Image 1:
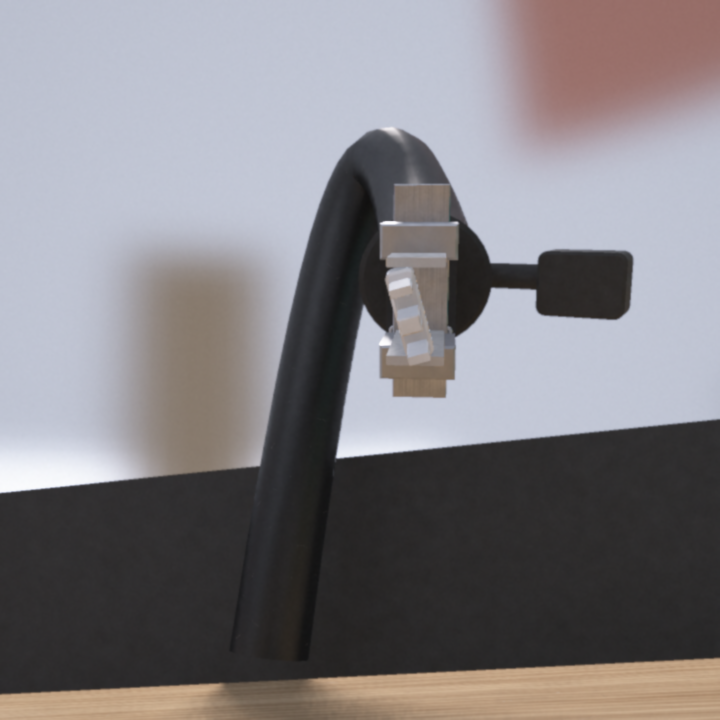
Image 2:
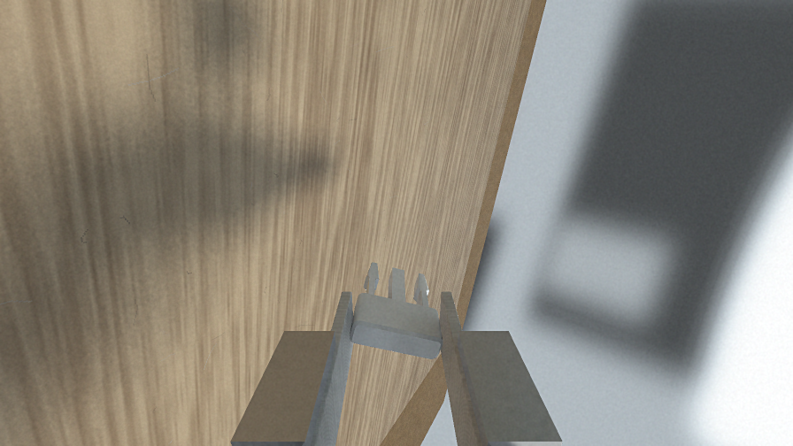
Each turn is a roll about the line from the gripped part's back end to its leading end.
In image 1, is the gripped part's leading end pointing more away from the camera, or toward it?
toward

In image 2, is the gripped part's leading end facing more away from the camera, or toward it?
away

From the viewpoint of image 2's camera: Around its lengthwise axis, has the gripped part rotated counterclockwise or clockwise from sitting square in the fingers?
clockwise
